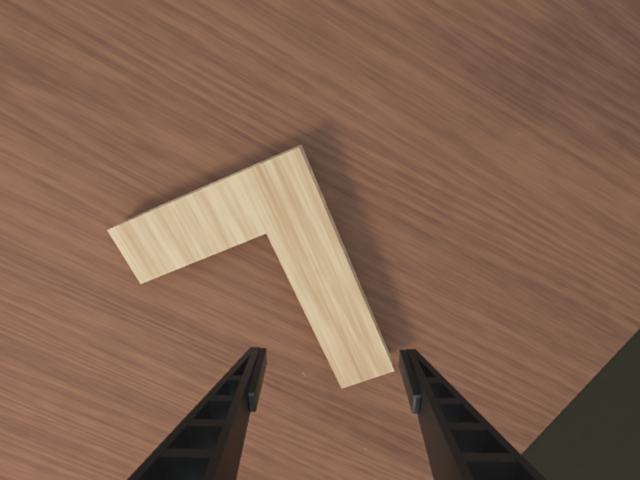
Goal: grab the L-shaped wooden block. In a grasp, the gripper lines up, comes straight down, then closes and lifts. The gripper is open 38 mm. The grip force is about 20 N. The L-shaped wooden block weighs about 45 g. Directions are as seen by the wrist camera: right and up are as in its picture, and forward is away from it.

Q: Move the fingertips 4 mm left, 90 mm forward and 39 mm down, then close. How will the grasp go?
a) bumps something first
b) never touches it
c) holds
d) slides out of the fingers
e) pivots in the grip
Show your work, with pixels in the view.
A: Open fingertips: [283, 378] and [356, 379]
Their height above the table: 9 mm
Way in: a finger hits the L-shaped wooden block at [358, 382].
Answer: a
